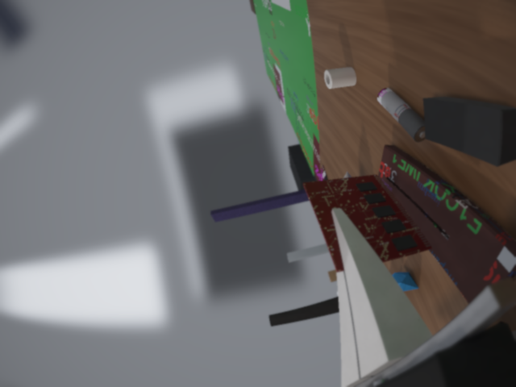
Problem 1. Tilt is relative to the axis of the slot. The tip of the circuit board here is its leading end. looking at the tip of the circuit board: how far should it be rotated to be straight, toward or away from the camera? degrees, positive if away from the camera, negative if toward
+4°
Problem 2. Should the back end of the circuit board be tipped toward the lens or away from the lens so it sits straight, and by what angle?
Toward the lens, 4°
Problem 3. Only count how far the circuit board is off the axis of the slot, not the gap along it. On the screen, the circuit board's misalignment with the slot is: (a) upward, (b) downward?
(b) downward
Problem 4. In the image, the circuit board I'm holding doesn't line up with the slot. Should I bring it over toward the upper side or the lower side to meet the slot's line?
upper
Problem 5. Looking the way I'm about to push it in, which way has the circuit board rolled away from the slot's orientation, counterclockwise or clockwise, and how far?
Clockwise, 6°.
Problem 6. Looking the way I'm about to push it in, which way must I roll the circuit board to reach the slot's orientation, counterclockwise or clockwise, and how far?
Counterclockwise, 6°.
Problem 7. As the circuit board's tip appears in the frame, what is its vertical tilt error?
Tip tilted up
